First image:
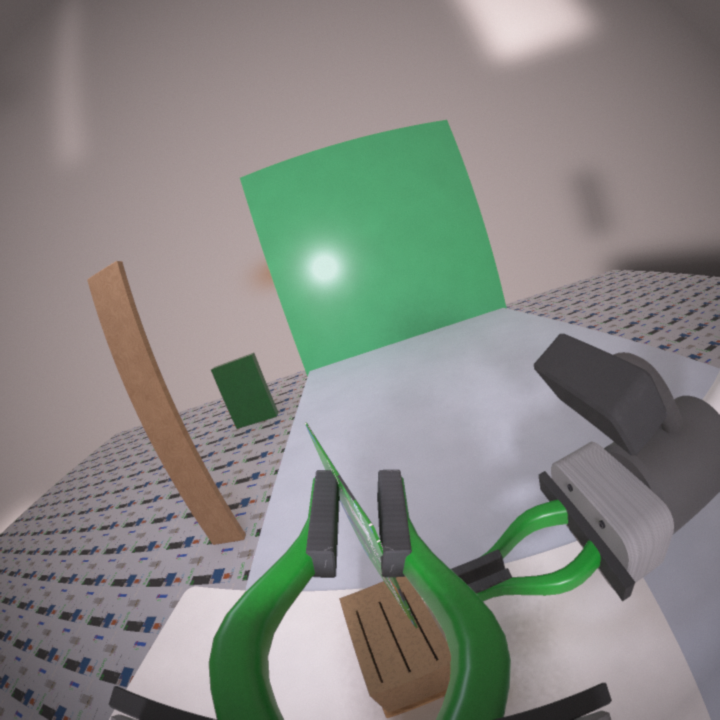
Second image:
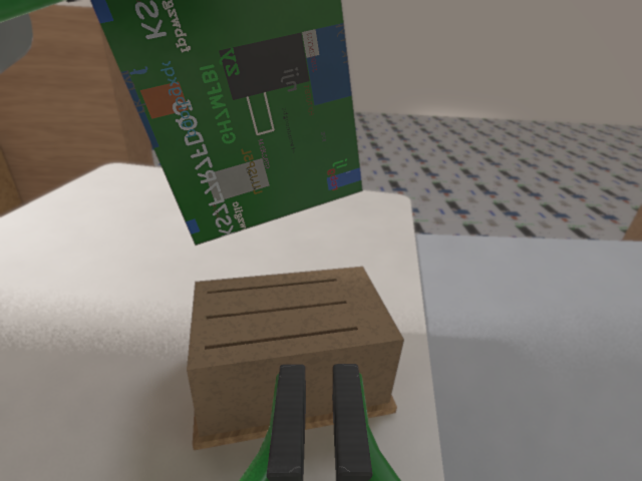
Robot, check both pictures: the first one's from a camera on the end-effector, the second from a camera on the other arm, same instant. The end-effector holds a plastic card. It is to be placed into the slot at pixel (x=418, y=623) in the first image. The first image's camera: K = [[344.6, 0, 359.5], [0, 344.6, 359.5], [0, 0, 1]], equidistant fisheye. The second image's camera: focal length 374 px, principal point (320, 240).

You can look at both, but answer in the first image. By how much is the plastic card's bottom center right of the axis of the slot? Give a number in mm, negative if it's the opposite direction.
-5.6

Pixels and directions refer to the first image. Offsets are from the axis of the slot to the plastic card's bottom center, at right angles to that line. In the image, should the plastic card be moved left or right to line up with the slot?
Right

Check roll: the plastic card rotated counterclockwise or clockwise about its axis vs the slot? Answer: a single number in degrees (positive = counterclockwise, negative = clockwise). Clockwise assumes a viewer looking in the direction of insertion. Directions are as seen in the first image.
7

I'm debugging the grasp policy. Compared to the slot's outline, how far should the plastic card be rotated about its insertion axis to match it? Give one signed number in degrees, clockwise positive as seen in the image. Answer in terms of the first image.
7°

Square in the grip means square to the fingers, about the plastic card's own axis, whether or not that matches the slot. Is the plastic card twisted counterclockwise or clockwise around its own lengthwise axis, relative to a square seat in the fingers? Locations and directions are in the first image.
Counterclockwise

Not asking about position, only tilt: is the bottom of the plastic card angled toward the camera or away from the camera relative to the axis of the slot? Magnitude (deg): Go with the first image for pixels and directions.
Away, 13°
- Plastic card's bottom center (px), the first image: (387, 585)
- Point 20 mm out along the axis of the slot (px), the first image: (410, 606)
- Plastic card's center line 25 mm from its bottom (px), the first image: (376, 562)
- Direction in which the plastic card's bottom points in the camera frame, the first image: [0.25, 0.86, 0.44]
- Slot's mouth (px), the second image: (284, 337)
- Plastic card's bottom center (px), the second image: (282, 217)
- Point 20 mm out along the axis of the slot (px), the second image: (284, 293)
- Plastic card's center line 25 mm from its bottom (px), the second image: (262, 137)
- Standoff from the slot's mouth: 45.2 mm
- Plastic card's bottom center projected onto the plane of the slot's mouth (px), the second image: (282, 326)
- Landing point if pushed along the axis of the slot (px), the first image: (409, 627)
